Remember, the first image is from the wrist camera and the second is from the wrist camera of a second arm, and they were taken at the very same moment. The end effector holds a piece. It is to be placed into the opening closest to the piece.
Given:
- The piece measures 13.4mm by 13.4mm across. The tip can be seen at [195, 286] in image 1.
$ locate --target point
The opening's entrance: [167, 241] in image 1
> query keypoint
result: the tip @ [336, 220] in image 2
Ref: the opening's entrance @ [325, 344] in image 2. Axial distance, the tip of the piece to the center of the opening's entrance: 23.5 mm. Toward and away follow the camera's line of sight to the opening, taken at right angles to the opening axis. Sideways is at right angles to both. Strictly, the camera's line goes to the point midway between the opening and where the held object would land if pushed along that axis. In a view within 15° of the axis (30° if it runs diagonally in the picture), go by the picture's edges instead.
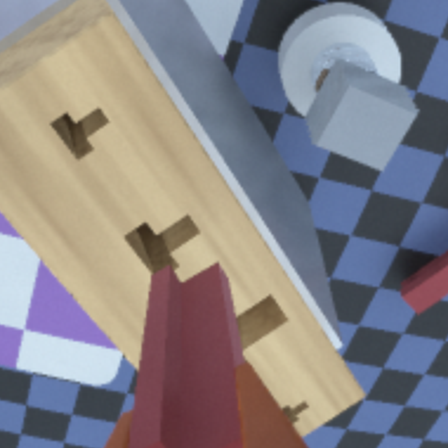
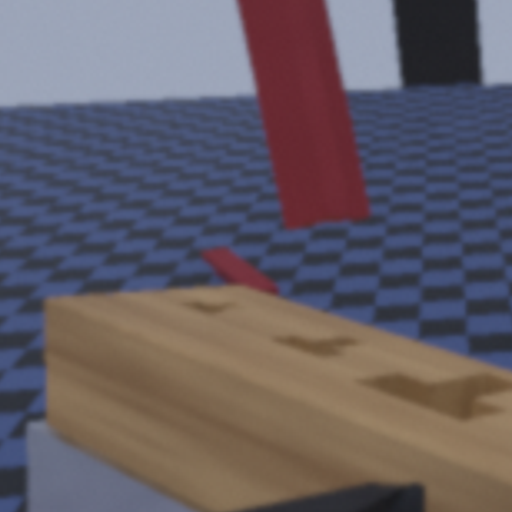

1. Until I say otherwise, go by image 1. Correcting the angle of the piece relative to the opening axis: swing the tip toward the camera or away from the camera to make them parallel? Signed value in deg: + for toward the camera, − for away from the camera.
19
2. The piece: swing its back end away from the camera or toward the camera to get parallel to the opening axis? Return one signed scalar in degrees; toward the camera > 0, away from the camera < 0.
-19
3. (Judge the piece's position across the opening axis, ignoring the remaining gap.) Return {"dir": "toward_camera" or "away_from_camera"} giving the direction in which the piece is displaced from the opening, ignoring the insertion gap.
{"dir": "toward_camera"}
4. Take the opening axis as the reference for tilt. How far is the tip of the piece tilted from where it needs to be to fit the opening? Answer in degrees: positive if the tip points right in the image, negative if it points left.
+6°
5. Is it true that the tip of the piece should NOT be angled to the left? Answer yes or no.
no
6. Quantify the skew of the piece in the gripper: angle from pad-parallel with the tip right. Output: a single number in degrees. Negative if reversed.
0
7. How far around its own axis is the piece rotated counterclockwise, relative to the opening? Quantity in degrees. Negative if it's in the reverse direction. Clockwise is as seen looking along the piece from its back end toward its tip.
-2
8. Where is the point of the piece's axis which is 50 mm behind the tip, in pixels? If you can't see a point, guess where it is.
[200, 380]
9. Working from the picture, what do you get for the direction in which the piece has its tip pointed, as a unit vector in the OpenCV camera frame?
[-0.03, -0.17, 0.98]
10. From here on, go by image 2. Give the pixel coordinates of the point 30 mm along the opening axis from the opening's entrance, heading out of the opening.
[335, 186]
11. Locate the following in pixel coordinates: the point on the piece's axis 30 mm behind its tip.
[302, 59]
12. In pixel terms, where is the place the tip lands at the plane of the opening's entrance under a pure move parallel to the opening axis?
[329, 341]
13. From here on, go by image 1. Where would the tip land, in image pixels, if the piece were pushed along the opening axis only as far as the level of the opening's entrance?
[171, 234]
